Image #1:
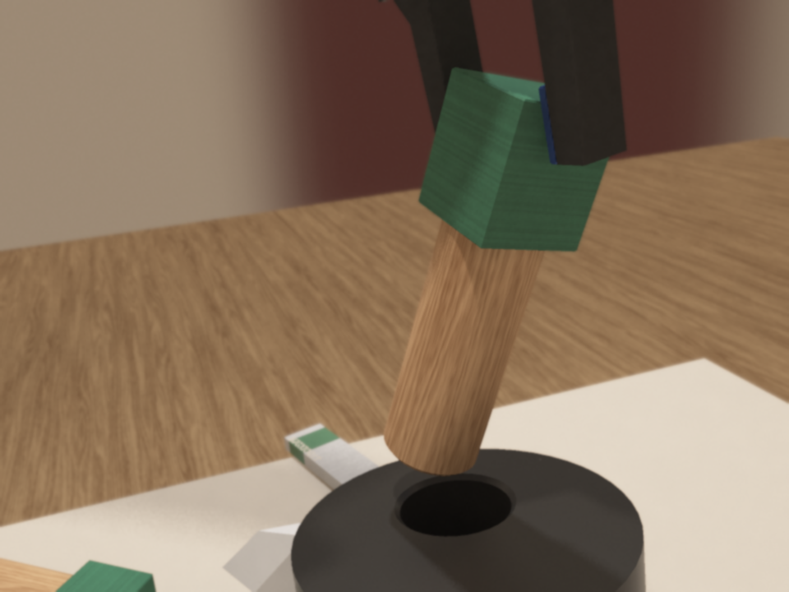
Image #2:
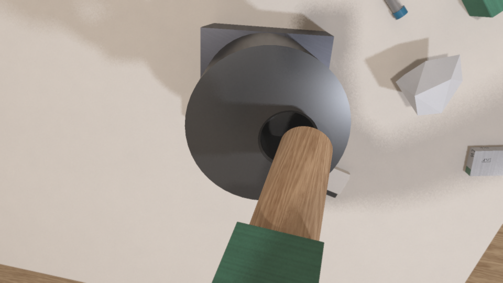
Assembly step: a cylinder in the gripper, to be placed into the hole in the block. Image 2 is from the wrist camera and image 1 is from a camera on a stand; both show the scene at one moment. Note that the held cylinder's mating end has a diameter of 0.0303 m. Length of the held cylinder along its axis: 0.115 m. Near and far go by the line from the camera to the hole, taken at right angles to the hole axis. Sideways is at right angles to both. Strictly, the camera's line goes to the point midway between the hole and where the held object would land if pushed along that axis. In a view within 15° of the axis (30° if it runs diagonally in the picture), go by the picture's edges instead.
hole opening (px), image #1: (454, 502)
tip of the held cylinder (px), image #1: (428, 449)
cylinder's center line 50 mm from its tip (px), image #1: (470, 309)
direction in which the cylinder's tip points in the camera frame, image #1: [-0.23, 0.89, 0.38]
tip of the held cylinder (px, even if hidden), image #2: (306, 146)
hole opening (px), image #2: (288, 139)
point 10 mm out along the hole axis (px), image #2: (290, 146)
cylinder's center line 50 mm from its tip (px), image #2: (289, 209)
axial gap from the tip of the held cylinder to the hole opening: 16.0 mm
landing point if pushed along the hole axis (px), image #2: (302, 135)
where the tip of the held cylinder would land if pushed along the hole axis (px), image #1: (433, 495)
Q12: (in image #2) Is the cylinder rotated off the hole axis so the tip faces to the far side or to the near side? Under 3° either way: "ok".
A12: near side
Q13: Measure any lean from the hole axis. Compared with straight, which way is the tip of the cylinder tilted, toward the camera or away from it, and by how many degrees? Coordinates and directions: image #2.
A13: Toward the camera, 6°
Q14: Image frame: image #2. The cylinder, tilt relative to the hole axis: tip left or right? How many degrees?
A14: right, 21°
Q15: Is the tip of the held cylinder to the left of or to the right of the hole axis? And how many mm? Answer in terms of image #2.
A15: right, 8.7 mm
